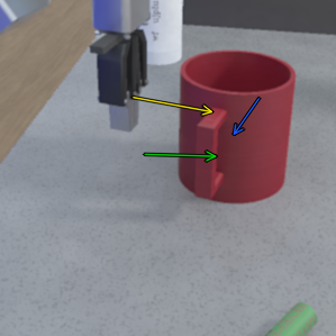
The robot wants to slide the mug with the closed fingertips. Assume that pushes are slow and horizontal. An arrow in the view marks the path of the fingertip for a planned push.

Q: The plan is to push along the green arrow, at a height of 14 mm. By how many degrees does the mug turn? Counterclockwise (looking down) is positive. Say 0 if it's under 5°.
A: -20
